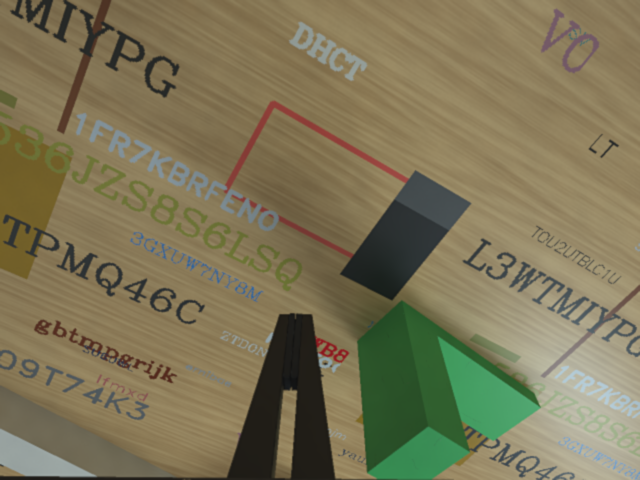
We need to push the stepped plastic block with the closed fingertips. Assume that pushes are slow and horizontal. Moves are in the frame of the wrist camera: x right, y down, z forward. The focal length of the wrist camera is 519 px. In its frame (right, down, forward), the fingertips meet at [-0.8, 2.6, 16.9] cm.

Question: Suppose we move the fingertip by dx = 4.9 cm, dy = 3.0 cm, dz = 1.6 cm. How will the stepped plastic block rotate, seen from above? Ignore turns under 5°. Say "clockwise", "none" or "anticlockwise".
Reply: clockwise

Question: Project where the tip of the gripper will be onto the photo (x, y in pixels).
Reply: [436, 396]

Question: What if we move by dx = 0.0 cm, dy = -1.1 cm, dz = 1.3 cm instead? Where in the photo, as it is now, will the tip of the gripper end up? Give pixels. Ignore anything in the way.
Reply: [297, 281]

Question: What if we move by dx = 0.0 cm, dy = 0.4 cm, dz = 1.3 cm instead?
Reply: [297, 326]

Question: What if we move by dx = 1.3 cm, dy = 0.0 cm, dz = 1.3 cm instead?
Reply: [335, 313]
